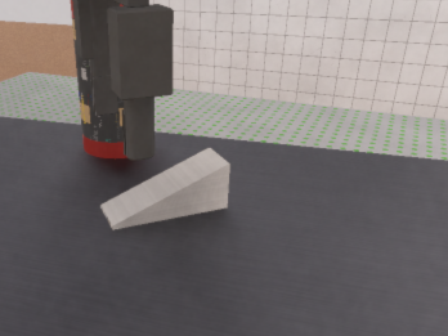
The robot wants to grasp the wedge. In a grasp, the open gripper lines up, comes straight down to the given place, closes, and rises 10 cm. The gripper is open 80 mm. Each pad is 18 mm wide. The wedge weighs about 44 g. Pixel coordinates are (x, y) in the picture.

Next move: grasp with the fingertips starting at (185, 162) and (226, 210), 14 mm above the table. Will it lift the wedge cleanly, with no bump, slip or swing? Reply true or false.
true
